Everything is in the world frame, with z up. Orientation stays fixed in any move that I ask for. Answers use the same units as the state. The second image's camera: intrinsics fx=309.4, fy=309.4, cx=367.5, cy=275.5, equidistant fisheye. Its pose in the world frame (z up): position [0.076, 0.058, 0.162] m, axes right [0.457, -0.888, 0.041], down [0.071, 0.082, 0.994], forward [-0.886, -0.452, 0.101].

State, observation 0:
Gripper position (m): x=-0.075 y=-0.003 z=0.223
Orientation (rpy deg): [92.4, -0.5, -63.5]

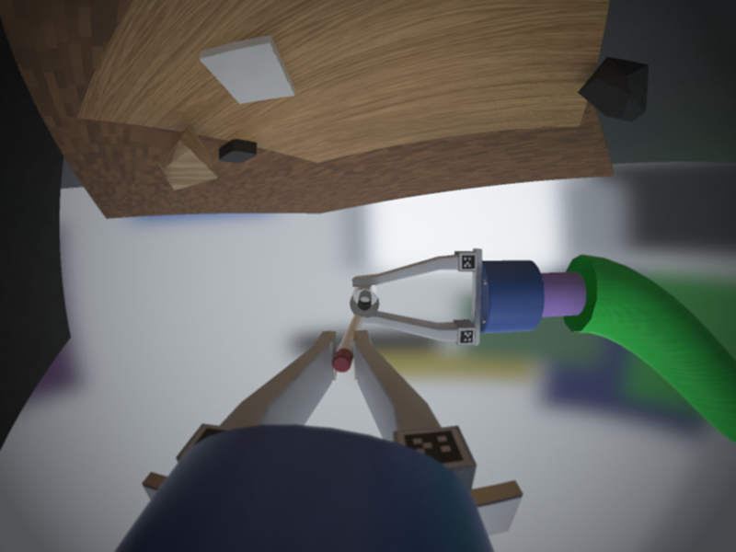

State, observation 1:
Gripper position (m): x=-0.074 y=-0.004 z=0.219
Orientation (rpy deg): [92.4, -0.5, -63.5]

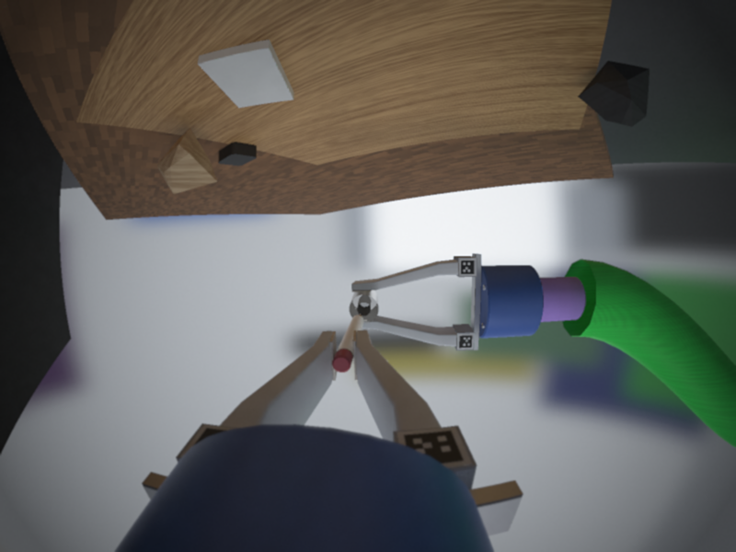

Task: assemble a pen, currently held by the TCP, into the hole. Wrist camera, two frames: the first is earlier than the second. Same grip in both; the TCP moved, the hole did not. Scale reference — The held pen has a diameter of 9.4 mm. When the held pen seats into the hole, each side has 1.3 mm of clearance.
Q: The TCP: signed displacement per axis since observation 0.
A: x=0.001 y=-0.001 z=-0.004
